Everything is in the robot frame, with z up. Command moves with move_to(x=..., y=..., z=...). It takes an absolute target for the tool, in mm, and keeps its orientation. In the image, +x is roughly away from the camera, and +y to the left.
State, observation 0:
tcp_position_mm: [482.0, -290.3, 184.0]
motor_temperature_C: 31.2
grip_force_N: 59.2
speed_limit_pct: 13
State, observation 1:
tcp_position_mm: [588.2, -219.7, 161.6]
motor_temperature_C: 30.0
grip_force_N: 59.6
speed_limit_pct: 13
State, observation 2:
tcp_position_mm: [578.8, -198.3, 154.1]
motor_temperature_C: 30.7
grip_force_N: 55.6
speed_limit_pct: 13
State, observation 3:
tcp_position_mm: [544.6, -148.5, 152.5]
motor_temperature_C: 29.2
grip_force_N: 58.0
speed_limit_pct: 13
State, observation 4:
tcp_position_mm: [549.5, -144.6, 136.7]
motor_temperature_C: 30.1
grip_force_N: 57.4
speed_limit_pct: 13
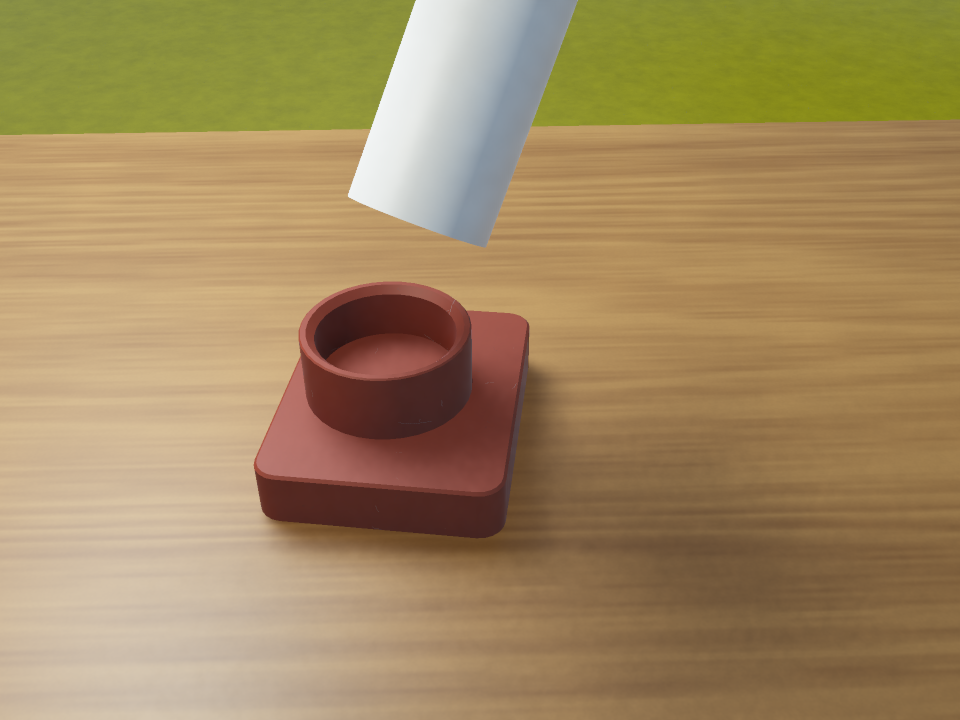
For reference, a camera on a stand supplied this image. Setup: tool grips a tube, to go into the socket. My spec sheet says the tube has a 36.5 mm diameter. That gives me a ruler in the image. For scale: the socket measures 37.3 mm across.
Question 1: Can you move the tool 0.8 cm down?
move_to(x=549.5, y=-144.6, z=128.7)
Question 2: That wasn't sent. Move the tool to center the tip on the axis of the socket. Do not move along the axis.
move_to(x=543.9, y=-135.4, z=136.7)
